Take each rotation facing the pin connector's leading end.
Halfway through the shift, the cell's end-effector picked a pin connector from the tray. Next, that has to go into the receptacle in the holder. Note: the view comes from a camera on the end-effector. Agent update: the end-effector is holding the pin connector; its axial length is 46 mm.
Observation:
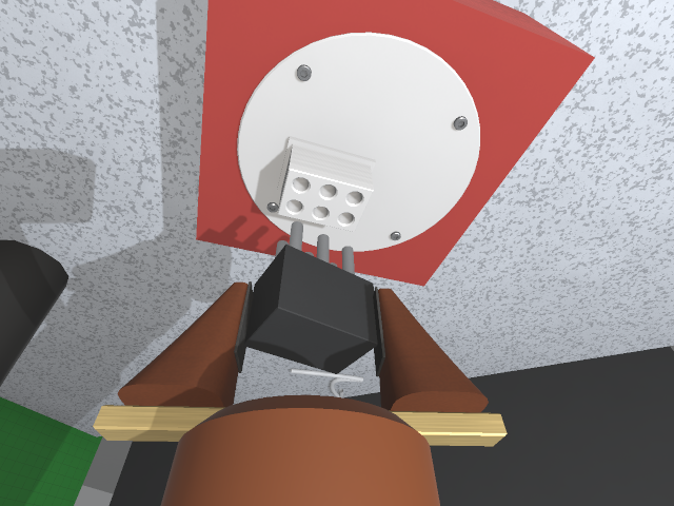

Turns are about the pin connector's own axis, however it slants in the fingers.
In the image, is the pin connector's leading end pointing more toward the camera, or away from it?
away
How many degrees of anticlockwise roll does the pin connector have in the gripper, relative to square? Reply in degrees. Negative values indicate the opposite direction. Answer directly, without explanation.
29
